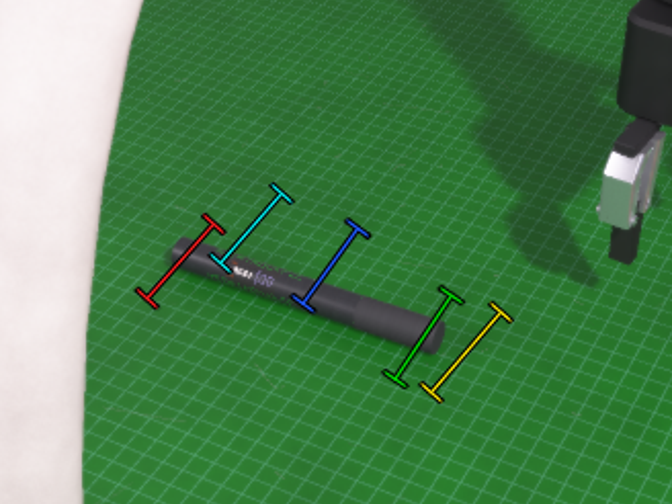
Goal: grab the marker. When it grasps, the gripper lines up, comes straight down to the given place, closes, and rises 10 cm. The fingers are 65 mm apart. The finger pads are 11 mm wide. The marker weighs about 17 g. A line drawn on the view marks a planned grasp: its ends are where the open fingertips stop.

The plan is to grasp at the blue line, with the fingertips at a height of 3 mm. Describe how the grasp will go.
A finger hits the marker on the way in.
